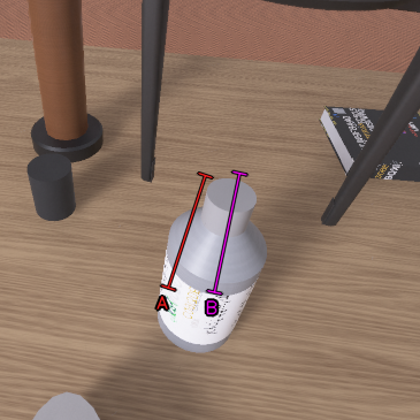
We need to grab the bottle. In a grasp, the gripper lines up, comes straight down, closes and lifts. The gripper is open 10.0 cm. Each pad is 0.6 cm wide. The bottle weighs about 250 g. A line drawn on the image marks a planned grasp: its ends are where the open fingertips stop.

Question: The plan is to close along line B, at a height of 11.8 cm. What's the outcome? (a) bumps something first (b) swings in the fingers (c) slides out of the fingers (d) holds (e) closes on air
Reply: d
